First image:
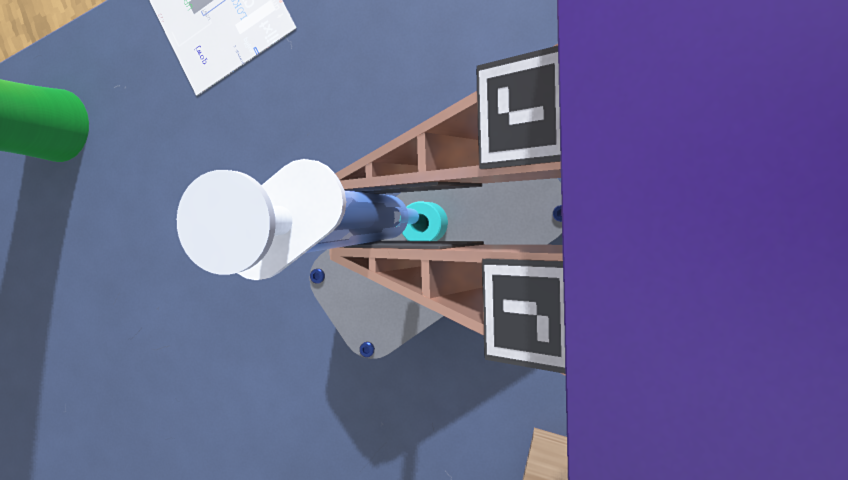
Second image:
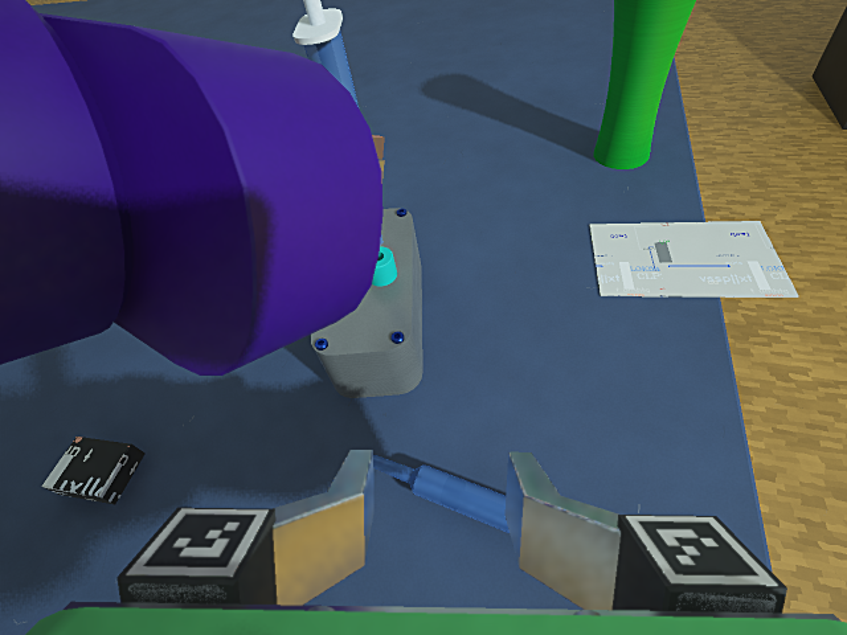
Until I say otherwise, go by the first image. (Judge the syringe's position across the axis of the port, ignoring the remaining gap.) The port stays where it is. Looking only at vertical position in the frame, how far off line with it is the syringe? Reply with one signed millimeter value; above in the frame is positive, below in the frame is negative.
+2.2 mm
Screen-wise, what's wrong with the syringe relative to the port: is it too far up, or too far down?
It's too far up on the screen.
